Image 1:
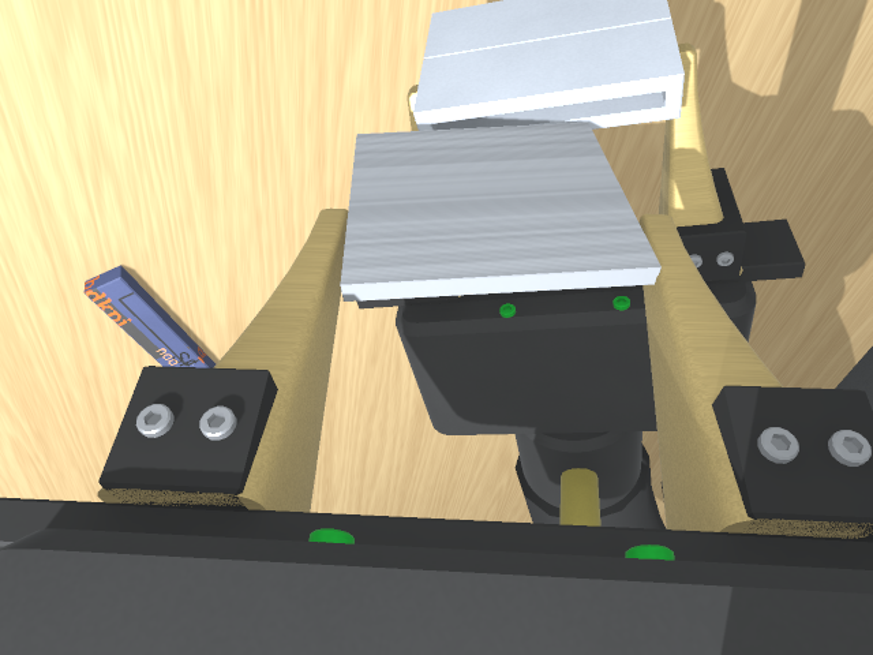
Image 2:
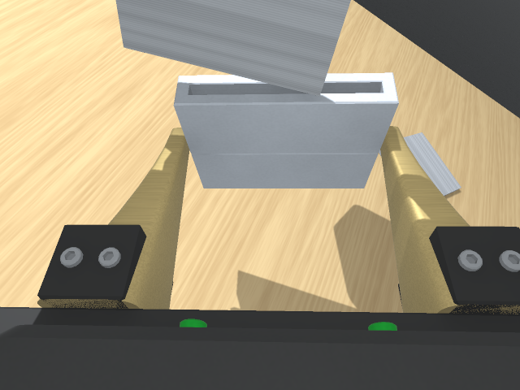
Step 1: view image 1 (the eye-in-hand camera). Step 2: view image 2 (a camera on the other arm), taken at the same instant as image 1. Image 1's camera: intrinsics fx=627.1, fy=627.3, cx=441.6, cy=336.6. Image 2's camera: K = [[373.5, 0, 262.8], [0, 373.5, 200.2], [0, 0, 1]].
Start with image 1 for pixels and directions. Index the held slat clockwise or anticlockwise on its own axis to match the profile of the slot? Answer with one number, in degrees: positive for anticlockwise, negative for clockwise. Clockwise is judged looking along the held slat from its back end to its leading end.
+11
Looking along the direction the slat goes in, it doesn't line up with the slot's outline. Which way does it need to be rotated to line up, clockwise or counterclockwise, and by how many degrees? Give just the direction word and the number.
counterclockwise 11
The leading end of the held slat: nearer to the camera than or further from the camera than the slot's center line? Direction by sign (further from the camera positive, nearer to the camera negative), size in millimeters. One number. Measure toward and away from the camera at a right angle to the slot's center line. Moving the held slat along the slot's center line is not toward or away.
+1.2
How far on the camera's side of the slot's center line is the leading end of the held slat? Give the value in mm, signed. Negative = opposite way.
-1.2
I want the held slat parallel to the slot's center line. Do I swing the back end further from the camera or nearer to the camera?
Further
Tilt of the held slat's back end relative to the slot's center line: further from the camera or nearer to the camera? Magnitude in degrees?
Nearer, 11 degrees
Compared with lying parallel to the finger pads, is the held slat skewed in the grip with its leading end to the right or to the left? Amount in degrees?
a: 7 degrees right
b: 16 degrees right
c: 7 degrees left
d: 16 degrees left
c
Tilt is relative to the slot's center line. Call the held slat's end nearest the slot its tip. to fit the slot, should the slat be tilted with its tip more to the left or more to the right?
right
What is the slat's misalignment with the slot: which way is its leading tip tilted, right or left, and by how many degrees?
Left, 8 degrees
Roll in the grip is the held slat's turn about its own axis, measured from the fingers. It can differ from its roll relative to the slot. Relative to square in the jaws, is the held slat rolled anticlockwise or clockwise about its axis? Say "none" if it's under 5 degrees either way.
none
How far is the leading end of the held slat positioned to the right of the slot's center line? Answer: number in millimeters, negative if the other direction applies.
-16.1
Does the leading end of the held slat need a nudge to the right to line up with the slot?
Yes
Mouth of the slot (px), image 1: [544, 116]
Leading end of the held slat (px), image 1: [472, 135]
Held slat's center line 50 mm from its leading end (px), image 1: [497, 267]
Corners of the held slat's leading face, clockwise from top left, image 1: [356, 133], [587, 121], [585, 136], [358, 148]
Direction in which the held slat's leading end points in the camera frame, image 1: [-0.05, -0.68, 0.73]
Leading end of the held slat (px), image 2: [223, 68]
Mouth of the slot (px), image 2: [284, 87]
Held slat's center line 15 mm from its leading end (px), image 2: [227, 11]
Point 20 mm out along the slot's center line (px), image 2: [285, 22]
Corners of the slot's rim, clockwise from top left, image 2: [189, 83], [382, 81], [383, 92], [187, 94]
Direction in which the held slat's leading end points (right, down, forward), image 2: [-0.14, 0.59, 0.79]
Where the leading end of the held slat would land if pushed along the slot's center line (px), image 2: [226, 84]
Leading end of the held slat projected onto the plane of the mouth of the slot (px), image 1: [474, 120]
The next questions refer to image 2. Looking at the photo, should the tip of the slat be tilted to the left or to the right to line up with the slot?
To the right.
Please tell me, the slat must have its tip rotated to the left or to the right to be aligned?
To the right.
